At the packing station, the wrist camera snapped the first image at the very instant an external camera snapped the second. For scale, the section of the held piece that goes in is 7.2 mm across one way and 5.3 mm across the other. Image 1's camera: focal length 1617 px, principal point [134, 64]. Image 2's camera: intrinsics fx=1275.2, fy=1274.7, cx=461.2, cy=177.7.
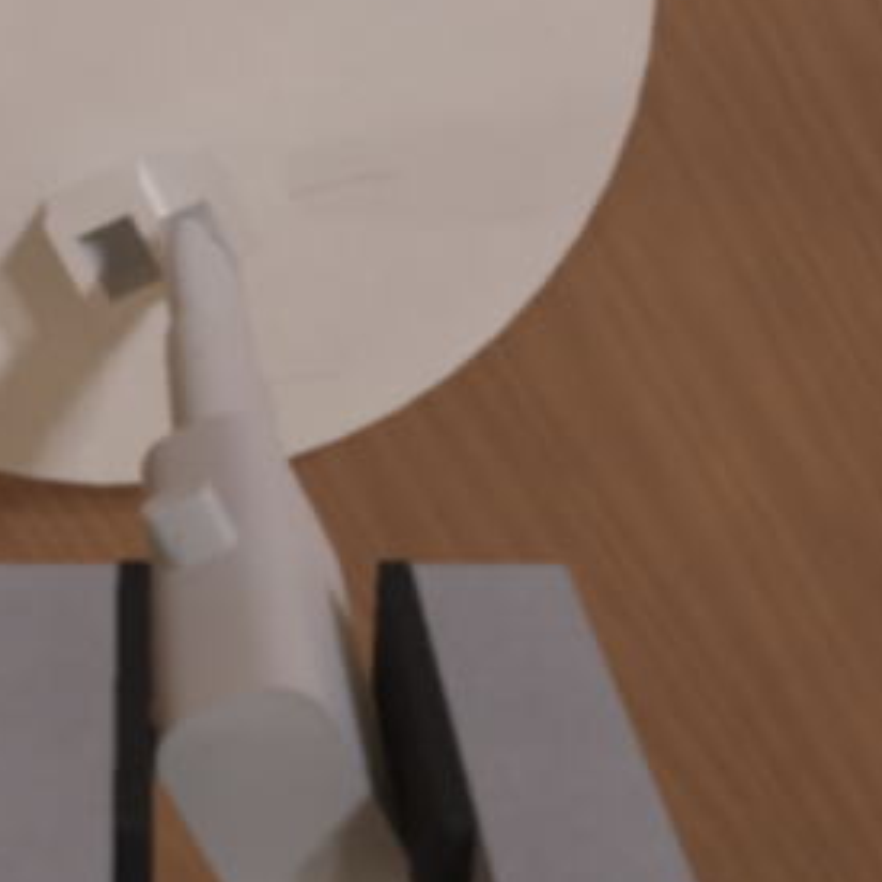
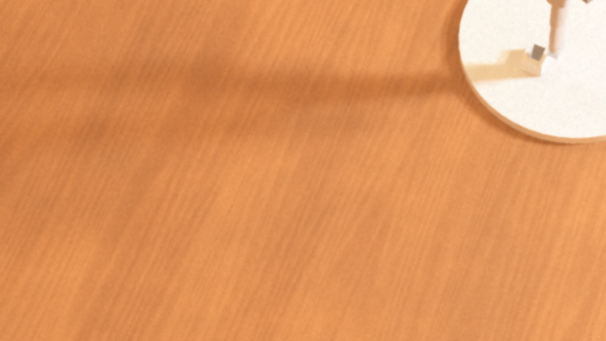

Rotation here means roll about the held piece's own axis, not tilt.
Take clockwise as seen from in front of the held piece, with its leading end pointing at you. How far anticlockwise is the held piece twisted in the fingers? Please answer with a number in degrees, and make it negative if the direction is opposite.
-25.5
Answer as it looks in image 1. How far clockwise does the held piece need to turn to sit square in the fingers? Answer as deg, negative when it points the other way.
+25.5
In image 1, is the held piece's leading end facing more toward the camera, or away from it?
Away
